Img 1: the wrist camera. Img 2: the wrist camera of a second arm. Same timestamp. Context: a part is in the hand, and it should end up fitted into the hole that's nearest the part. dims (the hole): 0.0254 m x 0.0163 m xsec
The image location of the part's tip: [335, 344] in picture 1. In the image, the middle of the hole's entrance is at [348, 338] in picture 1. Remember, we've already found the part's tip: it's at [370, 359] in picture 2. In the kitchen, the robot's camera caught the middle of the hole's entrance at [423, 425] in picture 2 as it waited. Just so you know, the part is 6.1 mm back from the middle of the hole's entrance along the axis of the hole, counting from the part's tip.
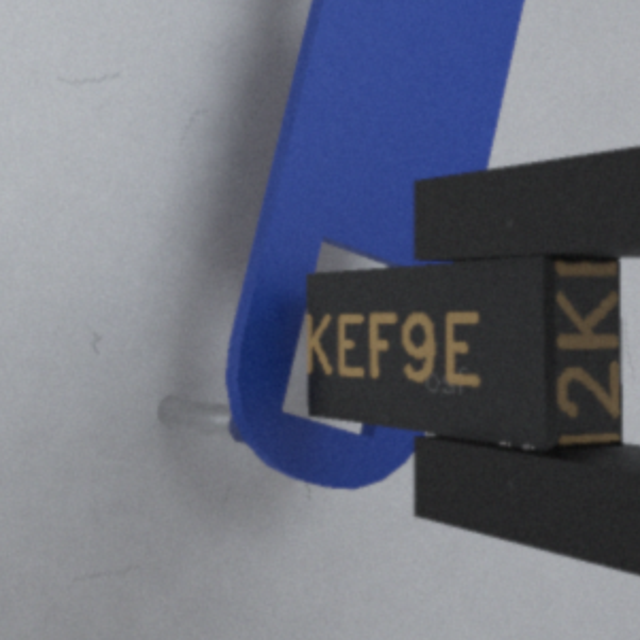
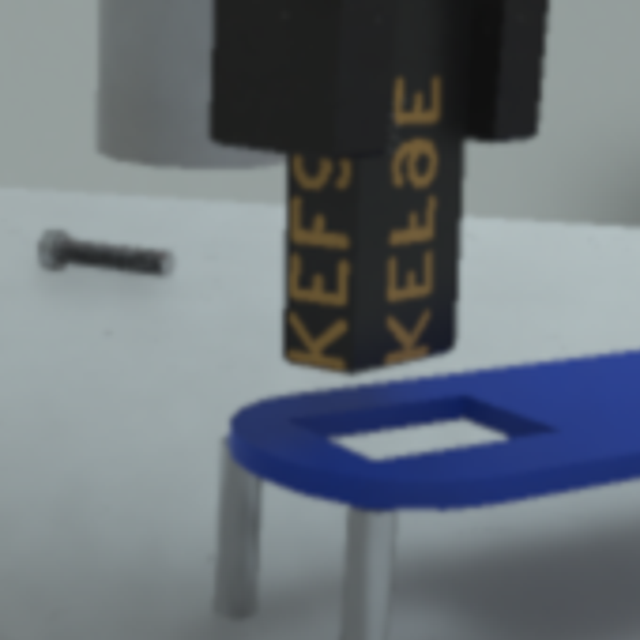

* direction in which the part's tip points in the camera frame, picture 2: [-0.01, 0.98, 0.22]
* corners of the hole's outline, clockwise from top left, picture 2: [285, 419], [465, 395], [561, 430], [374, 459]
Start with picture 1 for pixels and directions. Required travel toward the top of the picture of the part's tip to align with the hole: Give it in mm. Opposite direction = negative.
+0.9
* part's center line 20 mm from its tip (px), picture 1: [442, 347]
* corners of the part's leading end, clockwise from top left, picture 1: [307, 278], [360, 279], [361, 408], [309, 410]
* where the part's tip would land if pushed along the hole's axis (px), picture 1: [306, 342]
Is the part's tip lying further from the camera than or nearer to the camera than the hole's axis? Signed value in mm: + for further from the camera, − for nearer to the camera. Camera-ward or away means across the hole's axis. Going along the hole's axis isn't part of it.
-7.2
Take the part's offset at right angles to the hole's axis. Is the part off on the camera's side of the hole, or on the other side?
the camera's side
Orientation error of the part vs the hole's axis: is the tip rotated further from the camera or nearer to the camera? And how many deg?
further, 3°
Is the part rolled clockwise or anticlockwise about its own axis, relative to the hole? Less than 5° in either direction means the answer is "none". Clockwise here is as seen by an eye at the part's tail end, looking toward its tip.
anticlockwise
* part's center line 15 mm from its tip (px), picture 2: [375, 224]
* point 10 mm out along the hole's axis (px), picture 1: [398, 340]
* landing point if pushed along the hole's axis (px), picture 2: [367, 412]
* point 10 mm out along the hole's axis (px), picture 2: [429, 335]
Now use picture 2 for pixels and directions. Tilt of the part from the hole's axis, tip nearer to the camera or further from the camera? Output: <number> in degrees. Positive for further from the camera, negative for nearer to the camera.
-2
